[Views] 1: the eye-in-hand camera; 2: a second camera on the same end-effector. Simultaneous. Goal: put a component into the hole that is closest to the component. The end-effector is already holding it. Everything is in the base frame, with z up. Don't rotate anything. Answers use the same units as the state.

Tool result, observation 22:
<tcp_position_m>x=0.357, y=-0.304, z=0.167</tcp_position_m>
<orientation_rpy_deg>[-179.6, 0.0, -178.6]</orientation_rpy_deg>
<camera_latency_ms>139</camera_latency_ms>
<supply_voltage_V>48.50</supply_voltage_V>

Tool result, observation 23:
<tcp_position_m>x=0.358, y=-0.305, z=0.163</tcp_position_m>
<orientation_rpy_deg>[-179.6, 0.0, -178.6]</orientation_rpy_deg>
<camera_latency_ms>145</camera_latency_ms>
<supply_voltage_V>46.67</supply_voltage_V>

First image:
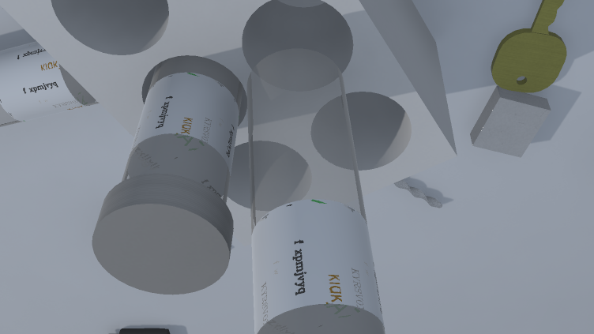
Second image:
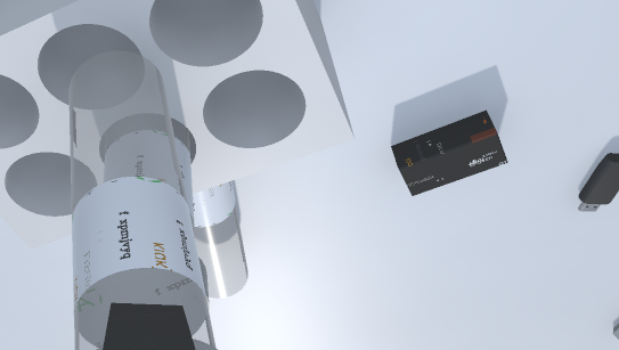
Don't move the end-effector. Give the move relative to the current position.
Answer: x=0.000, y=0.000, z=0.000

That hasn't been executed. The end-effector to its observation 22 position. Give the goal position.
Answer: x=0.357, y=-0.304, z=0.167

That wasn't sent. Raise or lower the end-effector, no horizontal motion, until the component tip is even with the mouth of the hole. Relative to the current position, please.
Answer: x=0.000, y=0.000, z=-0.008
